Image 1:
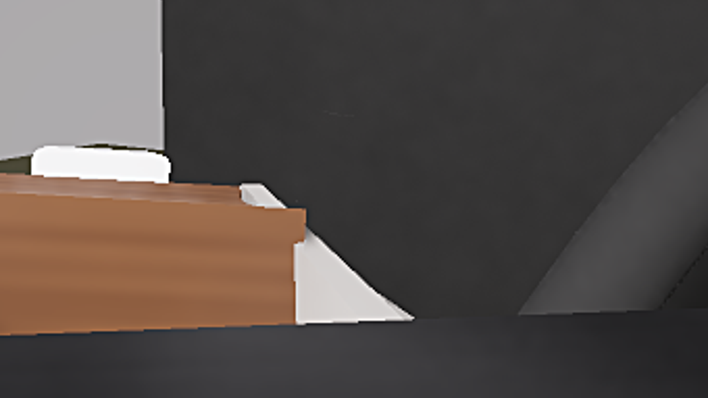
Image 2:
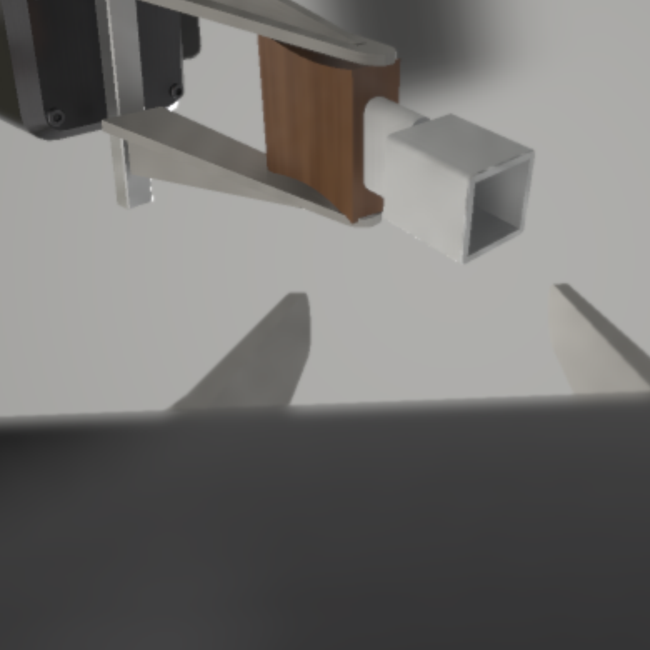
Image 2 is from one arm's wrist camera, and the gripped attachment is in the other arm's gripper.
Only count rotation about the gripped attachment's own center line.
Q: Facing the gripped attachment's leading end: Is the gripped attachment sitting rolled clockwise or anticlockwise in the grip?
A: Anticlockwise
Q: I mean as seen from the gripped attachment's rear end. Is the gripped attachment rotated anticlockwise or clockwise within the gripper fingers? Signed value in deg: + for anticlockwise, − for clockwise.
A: -5
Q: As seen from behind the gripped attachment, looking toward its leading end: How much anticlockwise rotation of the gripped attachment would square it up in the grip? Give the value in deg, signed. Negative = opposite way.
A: 5
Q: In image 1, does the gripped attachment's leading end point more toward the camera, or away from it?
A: Away
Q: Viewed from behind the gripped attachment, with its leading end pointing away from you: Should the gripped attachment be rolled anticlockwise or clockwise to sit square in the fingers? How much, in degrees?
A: Anticlockwise, 5°
